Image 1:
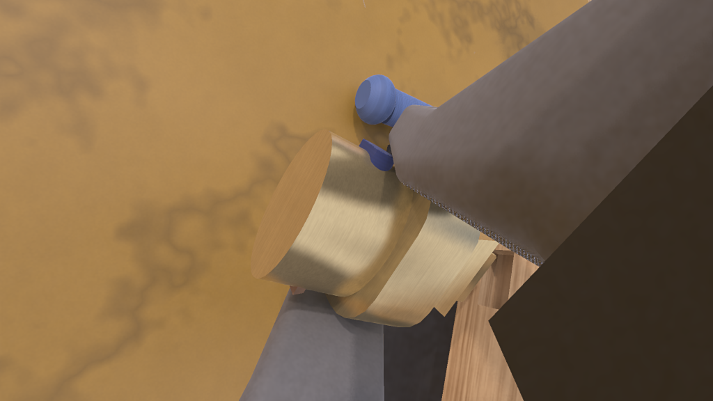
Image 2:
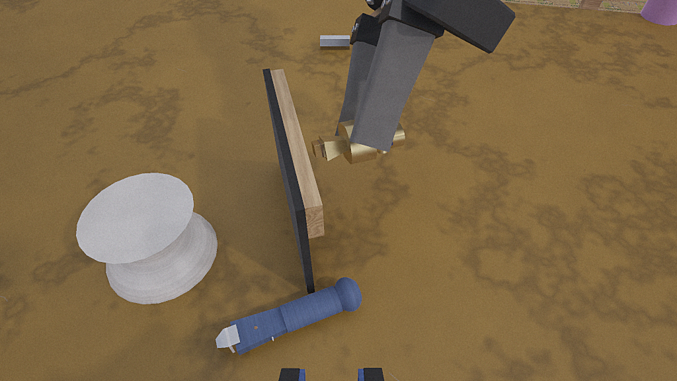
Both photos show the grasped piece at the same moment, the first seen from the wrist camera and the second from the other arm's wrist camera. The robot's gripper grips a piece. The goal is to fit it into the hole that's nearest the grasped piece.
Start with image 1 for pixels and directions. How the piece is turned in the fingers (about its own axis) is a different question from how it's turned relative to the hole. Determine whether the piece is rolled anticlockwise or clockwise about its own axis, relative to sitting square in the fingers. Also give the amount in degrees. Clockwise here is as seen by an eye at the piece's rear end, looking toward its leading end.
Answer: Anticlockwise, 6°
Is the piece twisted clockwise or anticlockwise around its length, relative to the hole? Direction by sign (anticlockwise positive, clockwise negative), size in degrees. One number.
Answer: -32
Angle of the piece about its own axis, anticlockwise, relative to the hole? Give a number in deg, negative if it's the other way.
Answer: -32
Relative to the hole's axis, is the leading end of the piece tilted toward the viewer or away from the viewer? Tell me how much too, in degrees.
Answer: Away, 2°
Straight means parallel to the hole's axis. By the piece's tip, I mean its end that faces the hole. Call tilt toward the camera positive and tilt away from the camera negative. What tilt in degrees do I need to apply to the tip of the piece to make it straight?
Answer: +2°
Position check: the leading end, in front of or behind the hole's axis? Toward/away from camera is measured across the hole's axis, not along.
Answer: Behind
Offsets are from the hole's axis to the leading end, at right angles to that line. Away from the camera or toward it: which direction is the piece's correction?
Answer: Toward the camera.
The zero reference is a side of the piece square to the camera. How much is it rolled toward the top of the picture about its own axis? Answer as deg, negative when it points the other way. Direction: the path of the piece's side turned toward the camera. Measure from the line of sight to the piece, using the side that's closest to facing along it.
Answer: -20
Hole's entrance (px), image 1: (495, 278)
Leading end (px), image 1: (470, 270)
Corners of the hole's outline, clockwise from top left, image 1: (485, 249), (514, 250), (506, 311), (477, 305)
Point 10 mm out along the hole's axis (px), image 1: (471, 269)
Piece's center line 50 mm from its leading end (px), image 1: (299, 209)
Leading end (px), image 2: (313, 149)
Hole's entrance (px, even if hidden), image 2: (302, 147)
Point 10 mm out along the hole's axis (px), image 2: (318, 144)
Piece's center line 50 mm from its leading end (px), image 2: (393, 132)
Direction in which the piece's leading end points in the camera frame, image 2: [-0.97, 0.22, -0.13]
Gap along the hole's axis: 6.6 mm
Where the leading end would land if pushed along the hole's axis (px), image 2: (302, 151)
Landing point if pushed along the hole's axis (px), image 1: (485, 276)
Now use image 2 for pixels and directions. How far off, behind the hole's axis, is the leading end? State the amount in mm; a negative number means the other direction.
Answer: 1.8
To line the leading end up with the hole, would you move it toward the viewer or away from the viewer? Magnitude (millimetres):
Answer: Toward, 1.8 mm
